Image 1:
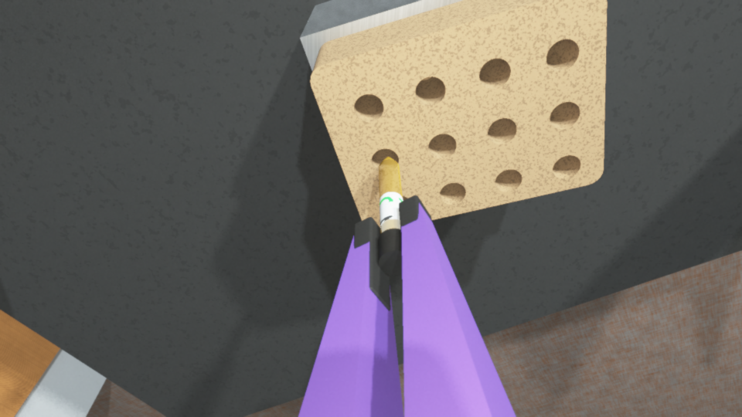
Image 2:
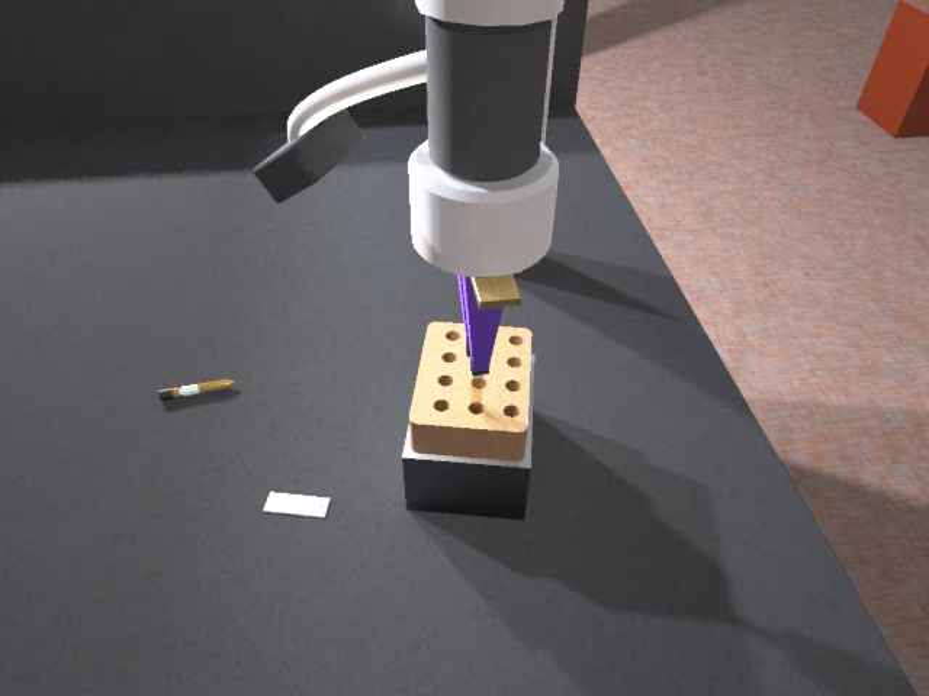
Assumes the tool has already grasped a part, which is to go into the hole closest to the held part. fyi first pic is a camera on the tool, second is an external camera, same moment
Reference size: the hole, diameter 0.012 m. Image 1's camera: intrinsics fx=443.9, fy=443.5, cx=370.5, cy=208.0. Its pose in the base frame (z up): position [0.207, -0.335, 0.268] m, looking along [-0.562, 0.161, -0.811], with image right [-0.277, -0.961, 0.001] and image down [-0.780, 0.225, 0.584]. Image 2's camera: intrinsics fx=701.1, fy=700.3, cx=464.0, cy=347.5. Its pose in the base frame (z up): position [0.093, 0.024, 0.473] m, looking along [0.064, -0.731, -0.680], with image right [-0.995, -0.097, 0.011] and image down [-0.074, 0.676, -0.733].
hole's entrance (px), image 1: (385, 160)
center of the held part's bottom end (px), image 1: (388, 159)
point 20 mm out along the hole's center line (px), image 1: (386, 185)
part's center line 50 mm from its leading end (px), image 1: (393, 231)
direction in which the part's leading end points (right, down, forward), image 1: [0.00, -0.58, 0.81]
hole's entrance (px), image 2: (476, 408)
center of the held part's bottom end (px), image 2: (475, 406)
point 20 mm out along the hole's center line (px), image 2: (476, 388)
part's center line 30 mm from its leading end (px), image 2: (476, 376)
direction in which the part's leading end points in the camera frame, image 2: [-0.01, 0.73, 0.68]
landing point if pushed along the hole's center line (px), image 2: (475, 406)
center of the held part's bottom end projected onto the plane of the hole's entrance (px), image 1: (388, 158)
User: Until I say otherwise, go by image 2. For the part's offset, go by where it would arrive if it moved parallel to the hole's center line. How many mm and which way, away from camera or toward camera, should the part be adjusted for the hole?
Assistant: 1.6 mm toward the camera.
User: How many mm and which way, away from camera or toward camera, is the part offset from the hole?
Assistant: 1.6 mm away from the camera.
